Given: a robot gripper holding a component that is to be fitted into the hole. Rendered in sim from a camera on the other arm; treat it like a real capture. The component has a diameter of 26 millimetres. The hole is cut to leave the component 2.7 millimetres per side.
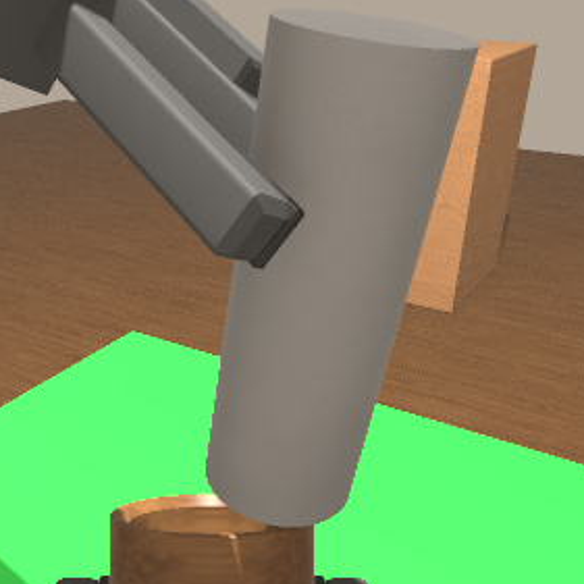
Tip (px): (277, 475)
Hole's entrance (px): (211, 511)
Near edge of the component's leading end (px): (274, 525)
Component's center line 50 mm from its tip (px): (336, 201)
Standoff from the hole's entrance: 8.1 mm
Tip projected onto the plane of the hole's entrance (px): (277, 520)
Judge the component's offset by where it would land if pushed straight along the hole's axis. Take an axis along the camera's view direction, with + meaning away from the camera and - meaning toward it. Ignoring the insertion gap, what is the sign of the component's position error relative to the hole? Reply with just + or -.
-
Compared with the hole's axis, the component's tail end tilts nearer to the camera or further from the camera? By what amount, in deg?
Nearer, 31 degrees
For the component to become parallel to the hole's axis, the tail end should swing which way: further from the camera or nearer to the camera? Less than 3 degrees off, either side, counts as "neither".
Further
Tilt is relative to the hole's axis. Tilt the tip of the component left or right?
Right
